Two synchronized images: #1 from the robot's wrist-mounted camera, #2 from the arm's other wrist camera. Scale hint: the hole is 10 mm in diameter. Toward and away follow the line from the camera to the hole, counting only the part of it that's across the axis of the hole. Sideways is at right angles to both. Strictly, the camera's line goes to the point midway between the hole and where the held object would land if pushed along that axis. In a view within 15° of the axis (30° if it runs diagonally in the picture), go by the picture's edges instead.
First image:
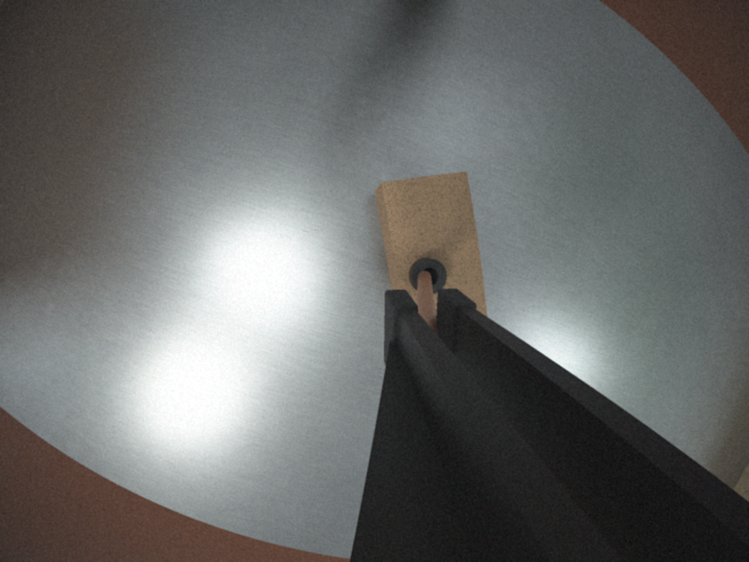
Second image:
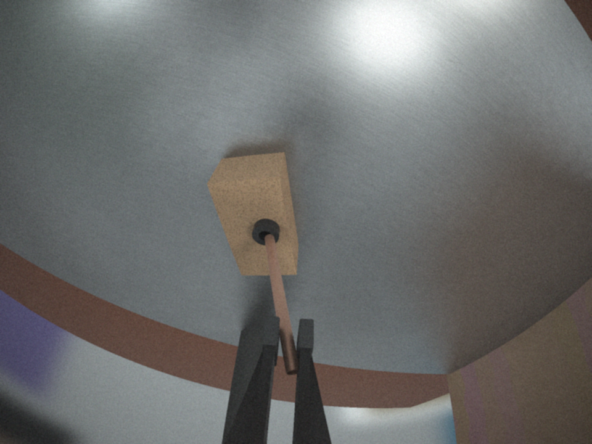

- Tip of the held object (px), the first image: (424, 277)
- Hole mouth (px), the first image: (429, 276)
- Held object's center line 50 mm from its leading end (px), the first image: (425, 302)
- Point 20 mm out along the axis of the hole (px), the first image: (439, 281)
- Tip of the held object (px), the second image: (269, 238)
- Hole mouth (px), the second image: (265, 236)
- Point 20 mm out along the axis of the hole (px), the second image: (261, 256)
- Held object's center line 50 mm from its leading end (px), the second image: (278, 292)
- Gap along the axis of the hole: 1.7 mm
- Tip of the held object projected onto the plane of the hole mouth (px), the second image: (269, 236)
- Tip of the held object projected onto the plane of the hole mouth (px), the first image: (423, 276)
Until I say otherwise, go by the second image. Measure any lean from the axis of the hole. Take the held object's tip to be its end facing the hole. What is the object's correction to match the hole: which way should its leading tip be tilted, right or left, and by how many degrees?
Right, 12 degrees
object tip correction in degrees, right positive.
12
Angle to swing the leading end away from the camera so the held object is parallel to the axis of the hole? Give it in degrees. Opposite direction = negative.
-7
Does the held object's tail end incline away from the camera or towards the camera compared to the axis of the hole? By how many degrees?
Towards, 7°
